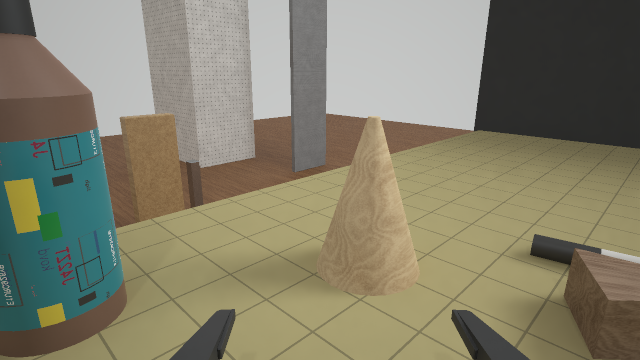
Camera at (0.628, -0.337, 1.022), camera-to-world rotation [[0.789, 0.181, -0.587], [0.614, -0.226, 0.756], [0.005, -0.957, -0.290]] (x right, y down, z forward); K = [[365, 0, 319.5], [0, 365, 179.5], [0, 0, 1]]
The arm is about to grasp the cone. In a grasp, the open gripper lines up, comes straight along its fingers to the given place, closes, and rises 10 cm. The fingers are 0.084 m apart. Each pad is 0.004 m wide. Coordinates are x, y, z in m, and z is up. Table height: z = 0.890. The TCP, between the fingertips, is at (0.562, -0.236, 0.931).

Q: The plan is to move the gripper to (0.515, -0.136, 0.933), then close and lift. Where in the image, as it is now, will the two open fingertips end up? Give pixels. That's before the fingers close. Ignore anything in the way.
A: (307, 209) and (432, 209)

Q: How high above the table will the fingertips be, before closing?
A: 0.043 m

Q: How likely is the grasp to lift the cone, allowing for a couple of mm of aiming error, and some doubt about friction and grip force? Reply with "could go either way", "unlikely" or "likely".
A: likely

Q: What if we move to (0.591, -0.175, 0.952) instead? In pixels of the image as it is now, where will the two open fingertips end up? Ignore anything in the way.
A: (381, 232) and (566, 233)

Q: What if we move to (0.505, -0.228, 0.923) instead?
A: (174, 276) and (341, 277)

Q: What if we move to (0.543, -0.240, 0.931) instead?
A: (196, 301) and (401, 301)
